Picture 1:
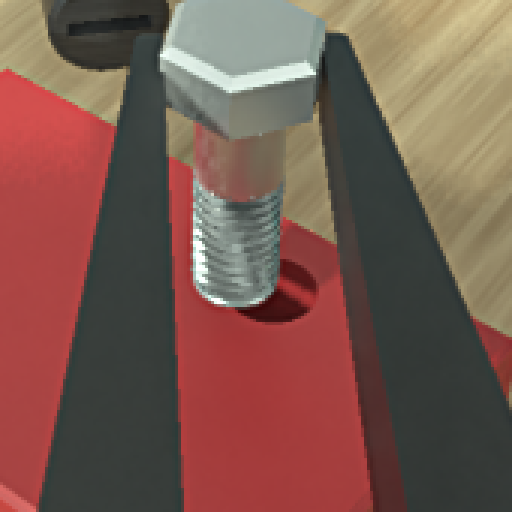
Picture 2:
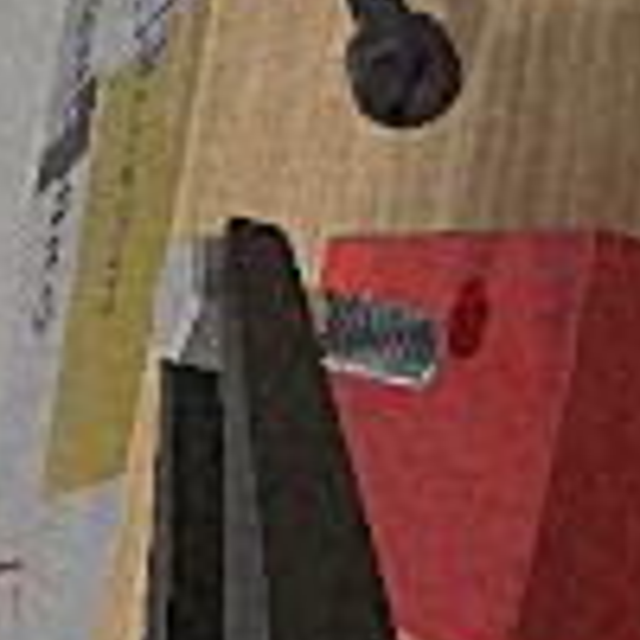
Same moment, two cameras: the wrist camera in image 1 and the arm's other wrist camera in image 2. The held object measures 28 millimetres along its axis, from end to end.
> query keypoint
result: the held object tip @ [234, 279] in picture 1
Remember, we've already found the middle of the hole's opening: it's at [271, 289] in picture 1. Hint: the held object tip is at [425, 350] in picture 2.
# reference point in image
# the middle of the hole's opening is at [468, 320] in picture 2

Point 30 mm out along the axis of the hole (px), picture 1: [287, 28]
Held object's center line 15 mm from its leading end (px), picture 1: [239, 153]
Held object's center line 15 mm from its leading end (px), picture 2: [293, 320]
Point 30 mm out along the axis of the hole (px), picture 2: [196, 257]
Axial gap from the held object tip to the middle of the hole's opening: 3.4 mm
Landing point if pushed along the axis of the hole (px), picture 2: [454, 356]
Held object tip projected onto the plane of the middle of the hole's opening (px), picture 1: [233, 305]
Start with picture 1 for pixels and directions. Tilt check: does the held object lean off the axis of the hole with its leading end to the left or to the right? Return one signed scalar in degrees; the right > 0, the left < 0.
0
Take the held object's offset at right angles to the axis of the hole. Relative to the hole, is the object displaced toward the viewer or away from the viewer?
Toward the viewer
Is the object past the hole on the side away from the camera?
No
